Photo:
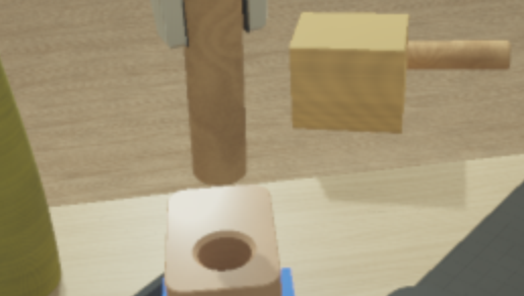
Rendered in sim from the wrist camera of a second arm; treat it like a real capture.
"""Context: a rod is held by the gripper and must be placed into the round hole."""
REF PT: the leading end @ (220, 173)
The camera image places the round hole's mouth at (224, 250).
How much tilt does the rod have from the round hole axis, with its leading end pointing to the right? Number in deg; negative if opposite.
-2
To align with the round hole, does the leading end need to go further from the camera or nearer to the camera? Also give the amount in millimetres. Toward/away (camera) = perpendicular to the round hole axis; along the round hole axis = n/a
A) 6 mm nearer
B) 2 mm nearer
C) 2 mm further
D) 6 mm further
A
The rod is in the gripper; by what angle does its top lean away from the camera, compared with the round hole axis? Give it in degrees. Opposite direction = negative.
1
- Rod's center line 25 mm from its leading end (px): (217, 115)
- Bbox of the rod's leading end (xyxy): [196, 160, 243, 186]
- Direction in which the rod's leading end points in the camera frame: [0.04, 0.85, 0.52]
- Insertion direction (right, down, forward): [0.08, 0.84, 0.54]
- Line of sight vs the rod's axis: 57°
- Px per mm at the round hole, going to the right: 2.6
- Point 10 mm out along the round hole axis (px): (222, 229)
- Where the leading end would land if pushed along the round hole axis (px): (226, 240)
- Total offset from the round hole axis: 6 mm
